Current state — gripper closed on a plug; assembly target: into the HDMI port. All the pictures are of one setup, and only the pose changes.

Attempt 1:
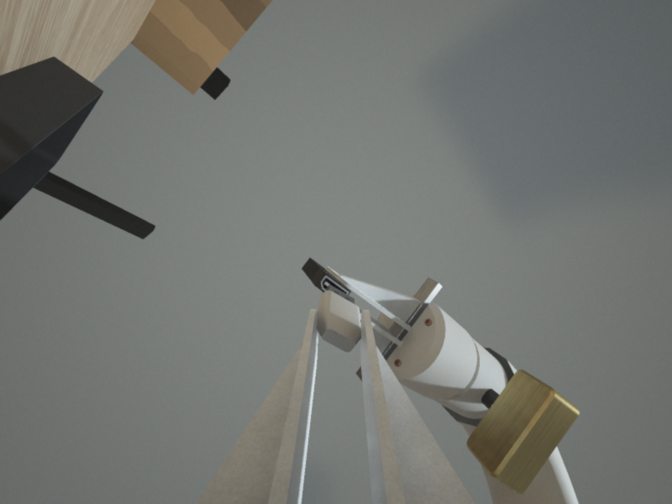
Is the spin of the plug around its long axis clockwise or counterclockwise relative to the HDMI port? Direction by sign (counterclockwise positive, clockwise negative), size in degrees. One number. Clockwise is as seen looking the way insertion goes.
8.5

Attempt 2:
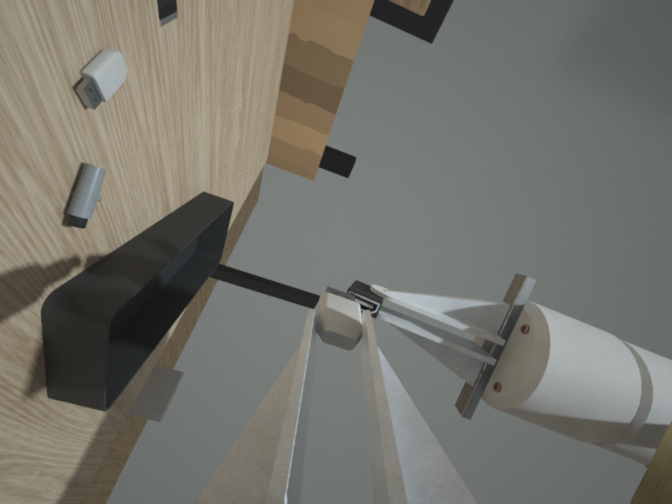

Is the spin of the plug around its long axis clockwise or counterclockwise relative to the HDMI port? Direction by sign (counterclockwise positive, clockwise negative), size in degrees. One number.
-0.6

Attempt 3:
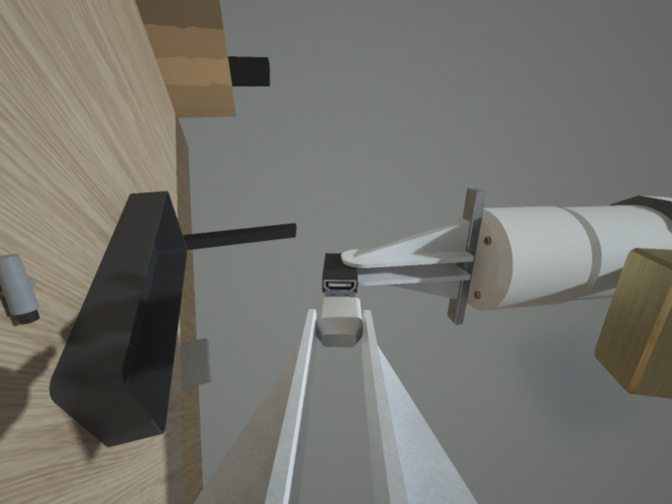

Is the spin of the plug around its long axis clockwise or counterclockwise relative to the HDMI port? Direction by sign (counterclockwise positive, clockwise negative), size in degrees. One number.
0.0

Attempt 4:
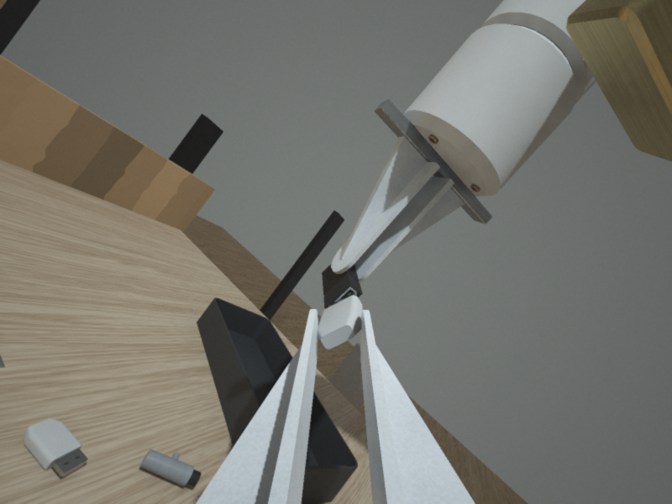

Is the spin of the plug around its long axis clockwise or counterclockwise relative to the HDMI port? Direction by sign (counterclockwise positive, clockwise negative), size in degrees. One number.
-16.6

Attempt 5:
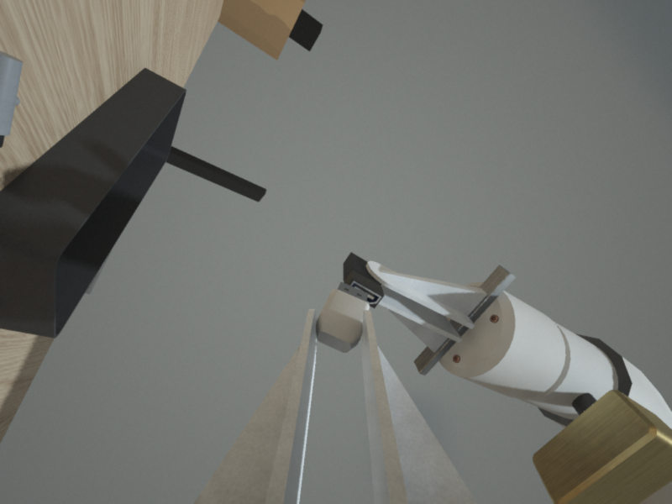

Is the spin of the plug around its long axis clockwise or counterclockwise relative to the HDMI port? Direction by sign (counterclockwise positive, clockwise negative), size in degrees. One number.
12.5

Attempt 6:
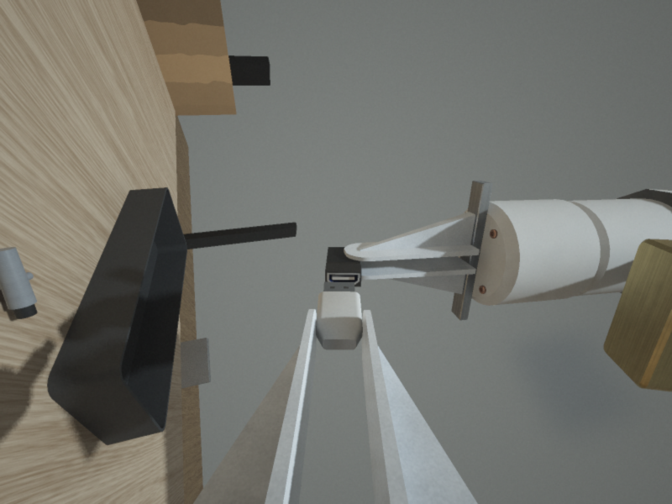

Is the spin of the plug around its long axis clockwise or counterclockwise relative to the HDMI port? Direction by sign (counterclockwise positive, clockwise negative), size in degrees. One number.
0.0

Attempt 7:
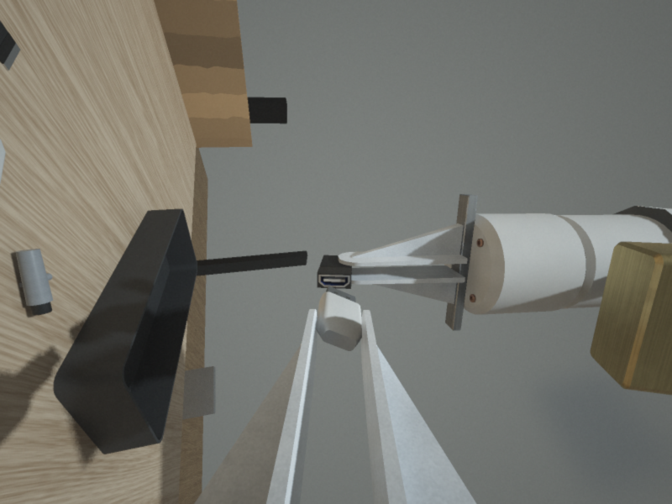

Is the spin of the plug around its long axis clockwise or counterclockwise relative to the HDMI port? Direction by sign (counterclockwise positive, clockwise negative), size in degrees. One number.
-23.8

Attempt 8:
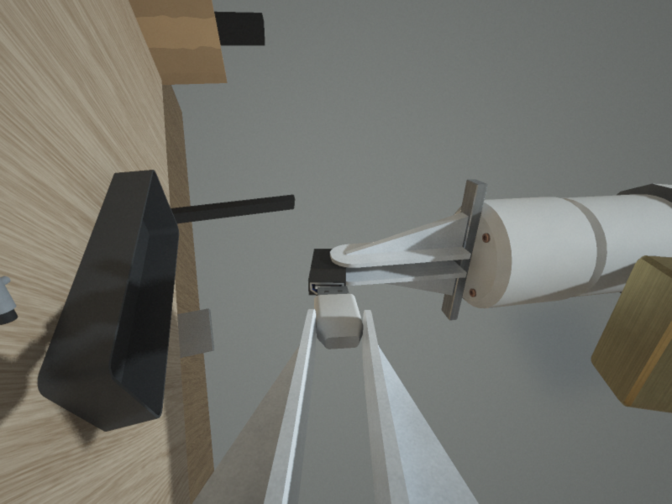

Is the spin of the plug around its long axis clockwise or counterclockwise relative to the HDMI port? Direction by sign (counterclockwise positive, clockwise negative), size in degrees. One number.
-1.3
